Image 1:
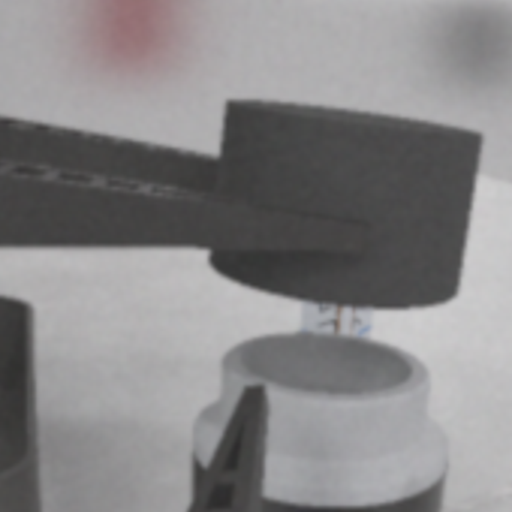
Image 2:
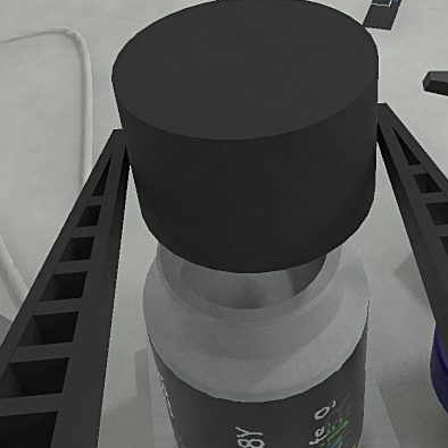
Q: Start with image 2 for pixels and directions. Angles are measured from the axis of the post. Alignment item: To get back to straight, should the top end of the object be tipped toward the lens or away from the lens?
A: The top end should be tipped 3° toward the lens.

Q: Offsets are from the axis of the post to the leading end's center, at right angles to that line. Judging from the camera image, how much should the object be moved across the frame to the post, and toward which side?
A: 2.6 mm toward the left

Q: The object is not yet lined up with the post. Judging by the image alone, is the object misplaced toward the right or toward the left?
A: Toward the right

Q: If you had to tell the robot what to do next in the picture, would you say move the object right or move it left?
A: I'd say move it left.
